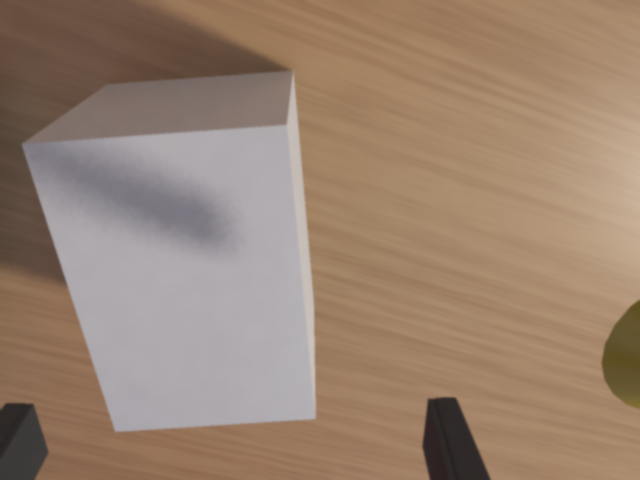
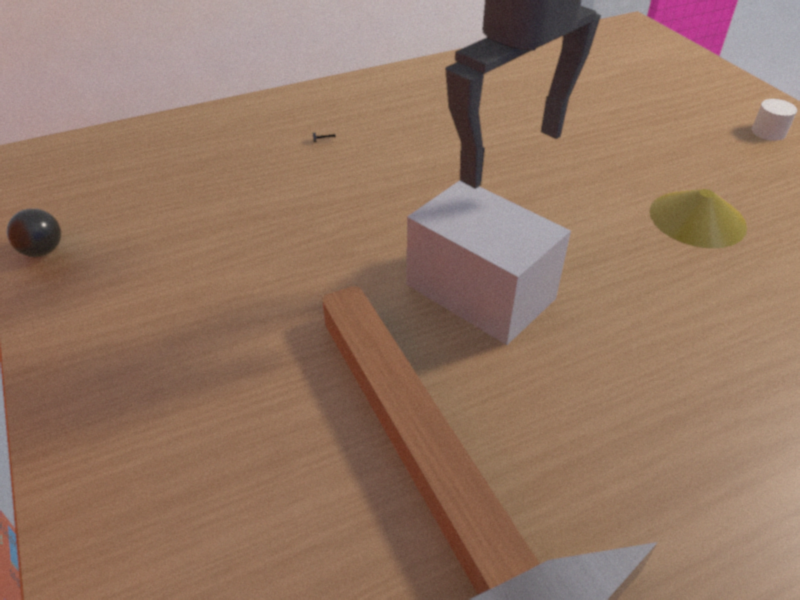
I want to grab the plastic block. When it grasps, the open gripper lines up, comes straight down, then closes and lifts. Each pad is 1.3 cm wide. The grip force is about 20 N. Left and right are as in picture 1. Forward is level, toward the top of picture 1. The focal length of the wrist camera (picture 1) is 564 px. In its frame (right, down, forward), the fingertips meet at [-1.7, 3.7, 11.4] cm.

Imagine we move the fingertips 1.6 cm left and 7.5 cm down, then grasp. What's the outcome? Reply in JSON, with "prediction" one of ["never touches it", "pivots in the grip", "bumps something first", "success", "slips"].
{"prediction": "success"}

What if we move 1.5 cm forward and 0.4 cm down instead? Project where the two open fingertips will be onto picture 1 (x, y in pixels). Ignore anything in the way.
[32, 358] and [427, 353]

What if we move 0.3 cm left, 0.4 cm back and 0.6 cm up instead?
[15, 466] and [410, 460]
